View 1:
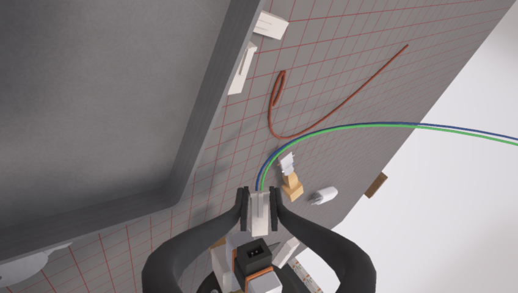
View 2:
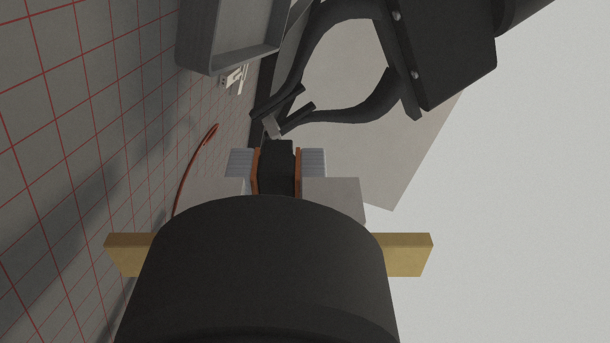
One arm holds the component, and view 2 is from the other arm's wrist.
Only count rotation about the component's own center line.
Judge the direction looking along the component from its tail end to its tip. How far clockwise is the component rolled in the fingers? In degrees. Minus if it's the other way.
-12
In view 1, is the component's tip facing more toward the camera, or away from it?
away
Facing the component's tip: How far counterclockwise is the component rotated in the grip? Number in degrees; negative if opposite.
-12
